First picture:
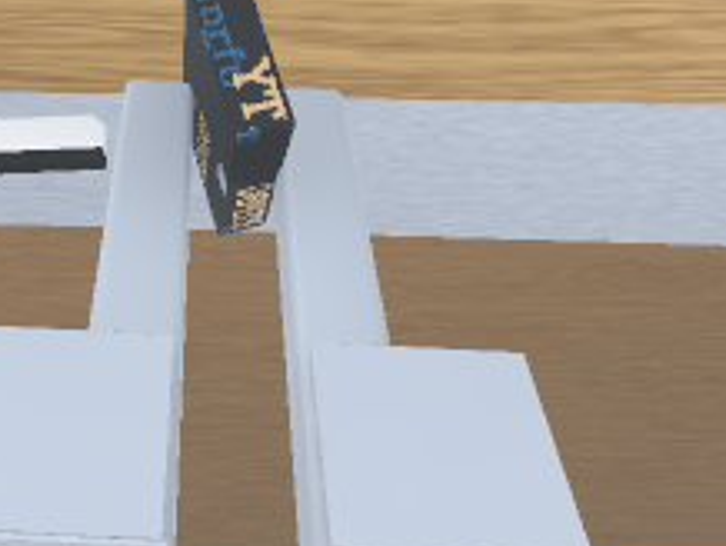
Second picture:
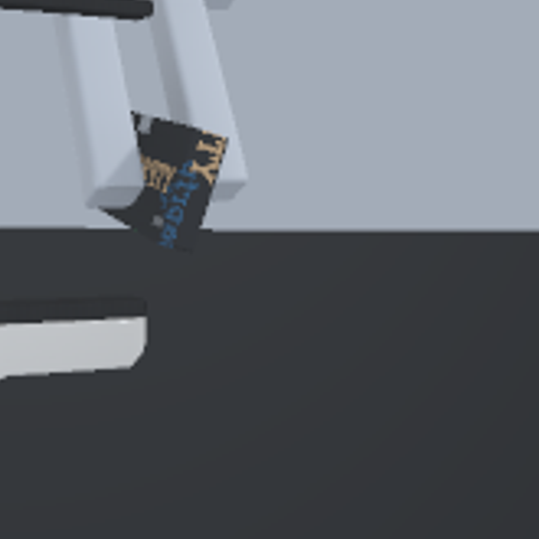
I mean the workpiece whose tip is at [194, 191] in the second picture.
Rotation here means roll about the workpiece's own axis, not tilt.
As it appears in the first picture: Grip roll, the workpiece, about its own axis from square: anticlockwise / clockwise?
Anticlockwise
